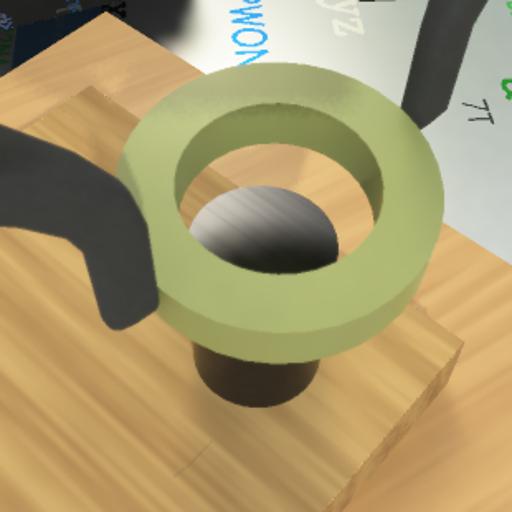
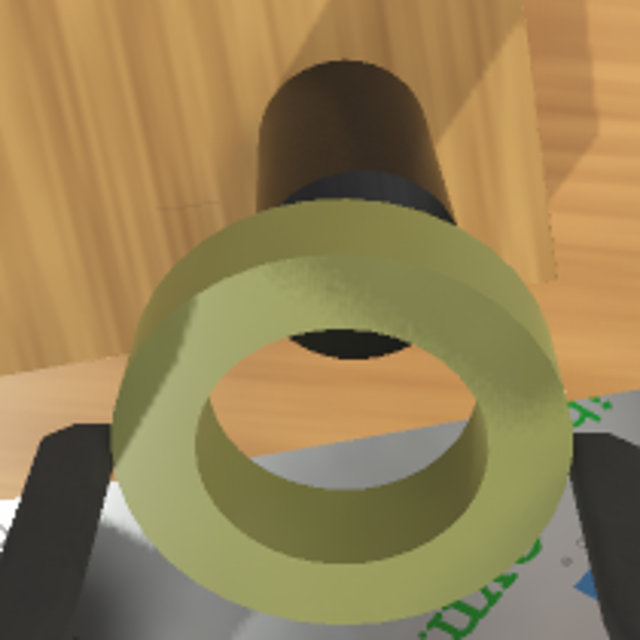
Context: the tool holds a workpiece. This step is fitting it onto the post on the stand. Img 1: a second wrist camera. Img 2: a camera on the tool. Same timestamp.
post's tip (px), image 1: [262, 243]
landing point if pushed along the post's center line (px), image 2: [336, 309]

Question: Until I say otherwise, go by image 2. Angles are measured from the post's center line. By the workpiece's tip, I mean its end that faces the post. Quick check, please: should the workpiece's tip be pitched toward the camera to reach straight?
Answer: No

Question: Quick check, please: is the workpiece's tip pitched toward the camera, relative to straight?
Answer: Yes
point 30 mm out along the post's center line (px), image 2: [383, 462]

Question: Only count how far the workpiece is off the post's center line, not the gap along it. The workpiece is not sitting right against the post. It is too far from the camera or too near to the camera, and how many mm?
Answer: Too far from the camera, by 4.9 mm.
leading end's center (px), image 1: [275, 221]
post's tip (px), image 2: [359, 267]

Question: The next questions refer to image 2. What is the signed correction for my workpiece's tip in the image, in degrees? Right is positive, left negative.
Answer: -4.1°

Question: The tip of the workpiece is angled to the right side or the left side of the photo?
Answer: It is angled to the right side.
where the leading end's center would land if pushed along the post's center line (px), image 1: [272, 273]
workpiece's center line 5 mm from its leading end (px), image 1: [277, 200]
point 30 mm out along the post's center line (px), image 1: [270, 101]
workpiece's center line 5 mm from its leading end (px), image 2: [342, 419]
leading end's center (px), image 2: [342, 382]

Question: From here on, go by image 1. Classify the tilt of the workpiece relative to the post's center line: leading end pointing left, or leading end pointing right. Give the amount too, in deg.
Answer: right, 0.1°

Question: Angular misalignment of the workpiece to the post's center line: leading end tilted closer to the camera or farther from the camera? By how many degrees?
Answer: farther, 5.4°

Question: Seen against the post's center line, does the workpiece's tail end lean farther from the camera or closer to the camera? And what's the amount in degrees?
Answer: closer, 5.4°
